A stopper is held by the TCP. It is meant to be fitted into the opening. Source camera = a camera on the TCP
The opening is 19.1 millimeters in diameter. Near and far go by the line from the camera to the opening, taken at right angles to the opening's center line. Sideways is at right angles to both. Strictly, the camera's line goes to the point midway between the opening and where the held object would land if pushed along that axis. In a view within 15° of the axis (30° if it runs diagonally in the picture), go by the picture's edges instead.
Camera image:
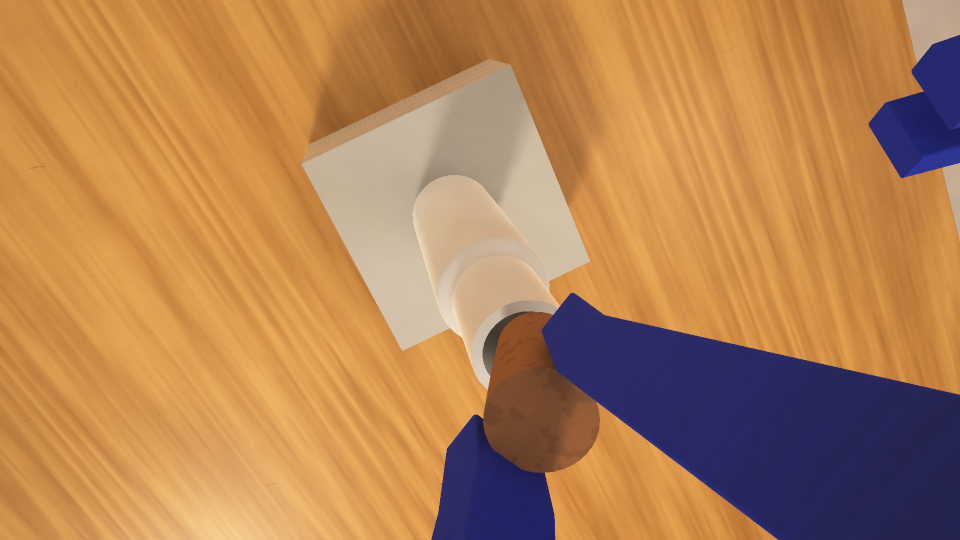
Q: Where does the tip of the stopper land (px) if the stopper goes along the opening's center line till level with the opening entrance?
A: [529, 336]

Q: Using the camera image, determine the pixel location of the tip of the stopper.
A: [537, 349]

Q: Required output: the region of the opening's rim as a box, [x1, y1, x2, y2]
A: [482, 311, 566, 389]

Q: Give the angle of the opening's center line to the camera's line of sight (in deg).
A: 28°

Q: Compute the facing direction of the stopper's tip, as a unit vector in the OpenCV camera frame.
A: [0.07, -0.28, 0.96]

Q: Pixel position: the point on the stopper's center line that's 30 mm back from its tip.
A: [540, 416]

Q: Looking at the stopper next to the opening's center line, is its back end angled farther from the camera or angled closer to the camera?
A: closer

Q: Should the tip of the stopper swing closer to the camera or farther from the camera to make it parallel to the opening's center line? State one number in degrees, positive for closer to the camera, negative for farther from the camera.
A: 8

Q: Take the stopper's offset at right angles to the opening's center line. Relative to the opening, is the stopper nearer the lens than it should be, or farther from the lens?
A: Nearer

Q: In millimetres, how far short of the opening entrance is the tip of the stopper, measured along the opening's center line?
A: 7.2 mm

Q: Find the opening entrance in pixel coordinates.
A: [524, 351]

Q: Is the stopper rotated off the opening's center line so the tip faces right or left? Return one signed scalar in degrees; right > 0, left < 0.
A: 10

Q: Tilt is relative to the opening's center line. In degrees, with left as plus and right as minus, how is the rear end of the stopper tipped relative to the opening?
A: +10°

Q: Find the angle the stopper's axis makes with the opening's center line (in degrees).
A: 13°
